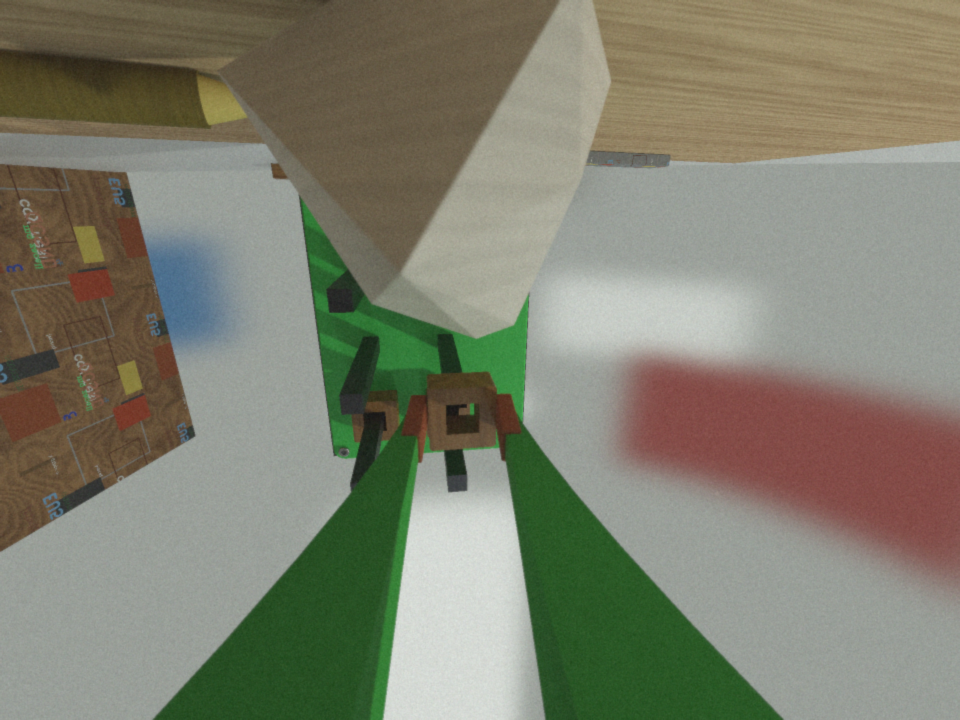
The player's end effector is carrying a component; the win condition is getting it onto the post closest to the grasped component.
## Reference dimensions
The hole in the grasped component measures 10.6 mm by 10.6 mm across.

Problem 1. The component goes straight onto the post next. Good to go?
Yes. It's lined up and straight, so guide it straight on.
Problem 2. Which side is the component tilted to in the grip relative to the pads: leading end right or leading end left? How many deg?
5.4 degrees left
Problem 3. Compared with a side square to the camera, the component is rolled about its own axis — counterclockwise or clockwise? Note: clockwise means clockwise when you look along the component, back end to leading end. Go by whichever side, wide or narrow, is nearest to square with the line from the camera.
clockwise
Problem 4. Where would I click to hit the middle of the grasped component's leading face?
(458, 401)
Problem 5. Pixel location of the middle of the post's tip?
(456, 398)
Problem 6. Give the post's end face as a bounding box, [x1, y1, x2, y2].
[445, 388, 467, 409]
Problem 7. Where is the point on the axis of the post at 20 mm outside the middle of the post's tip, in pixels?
(461, 427)
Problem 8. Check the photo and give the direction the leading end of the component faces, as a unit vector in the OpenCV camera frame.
[-0.14, -0.34, 0.93]
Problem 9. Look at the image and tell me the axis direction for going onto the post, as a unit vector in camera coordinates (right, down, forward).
[-0.14, -0.35, 0.93]
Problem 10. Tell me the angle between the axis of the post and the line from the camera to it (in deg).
26.0
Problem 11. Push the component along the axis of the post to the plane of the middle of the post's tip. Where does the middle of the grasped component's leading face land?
(458, 398)
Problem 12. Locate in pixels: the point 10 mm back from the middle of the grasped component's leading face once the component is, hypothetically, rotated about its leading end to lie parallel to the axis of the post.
(461, 414)
